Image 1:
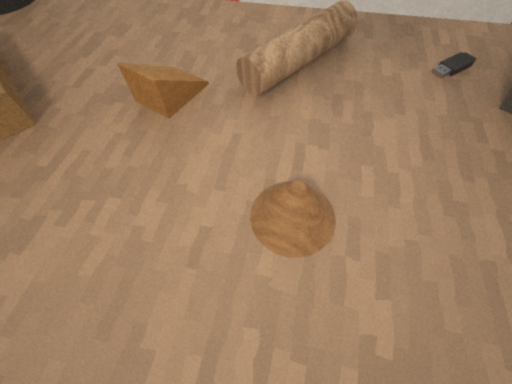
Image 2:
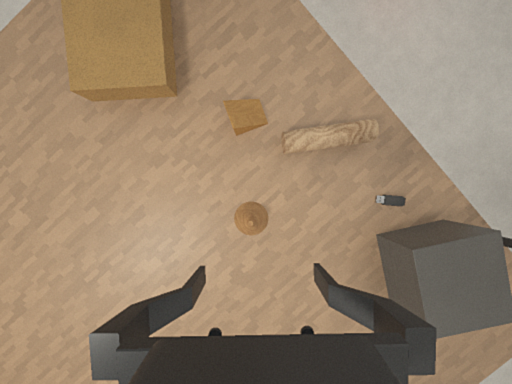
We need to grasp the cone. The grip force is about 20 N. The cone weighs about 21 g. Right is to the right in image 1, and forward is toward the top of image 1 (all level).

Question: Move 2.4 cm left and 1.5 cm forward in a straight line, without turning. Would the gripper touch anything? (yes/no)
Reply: no
